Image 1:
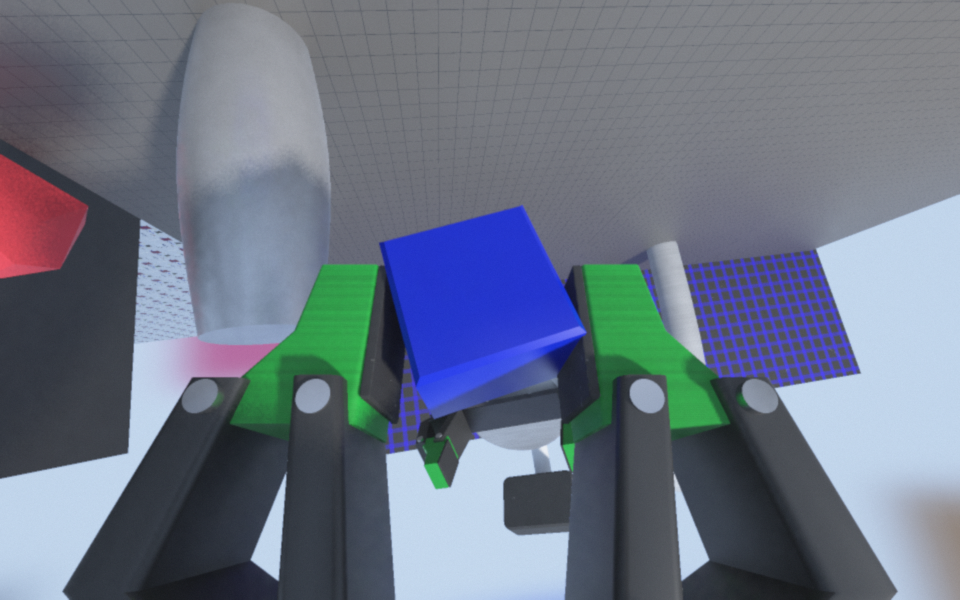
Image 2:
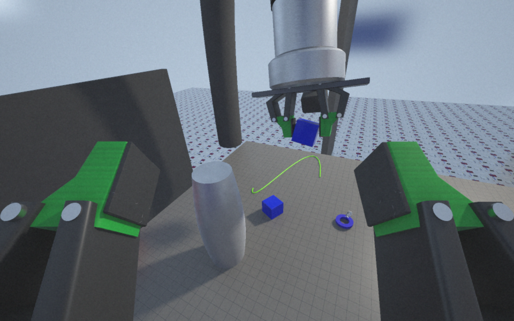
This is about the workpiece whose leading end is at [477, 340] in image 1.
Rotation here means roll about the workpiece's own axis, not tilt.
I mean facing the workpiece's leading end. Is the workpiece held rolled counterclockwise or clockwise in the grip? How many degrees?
clockwise, 18°

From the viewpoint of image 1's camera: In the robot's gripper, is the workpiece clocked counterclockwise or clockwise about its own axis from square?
counterclockwise

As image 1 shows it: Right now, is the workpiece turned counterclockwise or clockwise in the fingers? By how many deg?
counterclockwise, 18°

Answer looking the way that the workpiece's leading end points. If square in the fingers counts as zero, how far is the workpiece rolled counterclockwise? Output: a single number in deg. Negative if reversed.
18
